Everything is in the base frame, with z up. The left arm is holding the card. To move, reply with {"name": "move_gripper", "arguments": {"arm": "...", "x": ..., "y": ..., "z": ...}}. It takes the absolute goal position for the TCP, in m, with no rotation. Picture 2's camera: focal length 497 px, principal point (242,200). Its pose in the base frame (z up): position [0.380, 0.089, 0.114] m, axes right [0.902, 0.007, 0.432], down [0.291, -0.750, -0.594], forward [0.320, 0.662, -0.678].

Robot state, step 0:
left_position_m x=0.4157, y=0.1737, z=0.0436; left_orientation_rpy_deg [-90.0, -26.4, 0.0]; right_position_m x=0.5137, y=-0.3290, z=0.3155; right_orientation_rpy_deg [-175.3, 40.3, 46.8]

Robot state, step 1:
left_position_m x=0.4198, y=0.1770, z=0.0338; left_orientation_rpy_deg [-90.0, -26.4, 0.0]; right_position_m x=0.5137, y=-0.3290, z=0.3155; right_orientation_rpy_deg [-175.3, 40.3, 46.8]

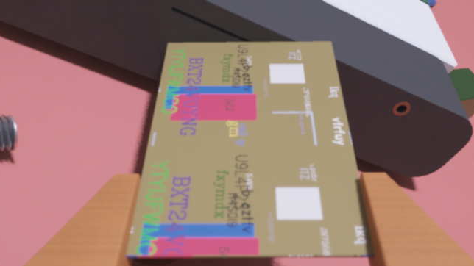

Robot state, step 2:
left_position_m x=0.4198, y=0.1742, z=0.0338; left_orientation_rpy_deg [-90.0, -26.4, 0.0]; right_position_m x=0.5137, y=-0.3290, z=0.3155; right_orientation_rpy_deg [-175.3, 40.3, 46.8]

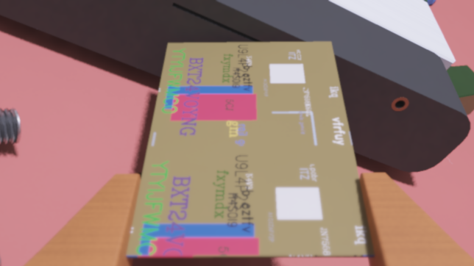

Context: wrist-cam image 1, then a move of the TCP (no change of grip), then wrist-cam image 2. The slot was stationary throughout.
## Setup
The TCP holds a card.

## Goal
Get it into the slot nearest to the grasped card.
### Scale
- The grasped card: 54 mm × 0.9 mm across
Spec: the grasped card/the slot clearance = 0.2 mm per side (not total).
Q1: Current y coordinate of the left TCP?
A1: 0.1742 m
